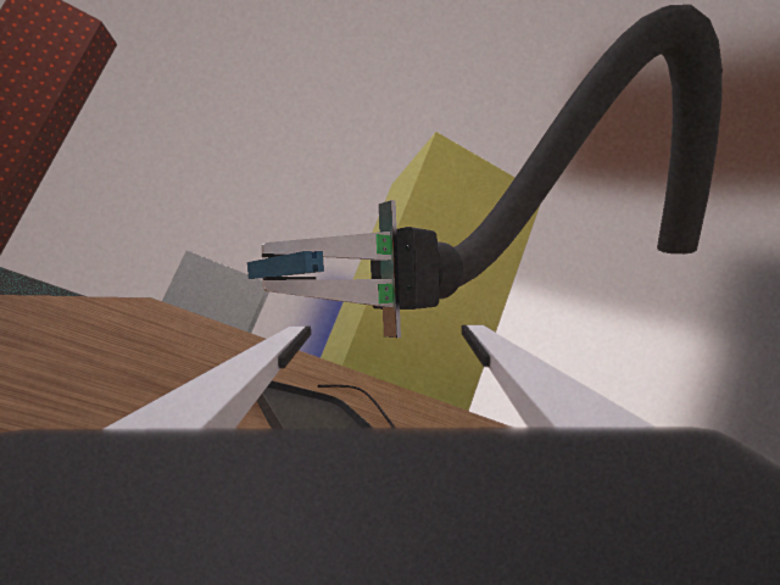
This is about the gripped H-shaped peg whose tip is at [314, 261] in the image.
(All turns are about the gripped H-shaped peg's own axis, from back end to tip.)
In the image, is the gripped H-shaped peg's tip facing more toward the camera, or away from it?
toward
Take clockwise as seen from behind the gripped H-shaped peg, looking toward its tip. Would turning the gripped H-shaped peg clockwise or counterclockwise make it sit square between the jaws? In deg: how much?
3° counterclockwise
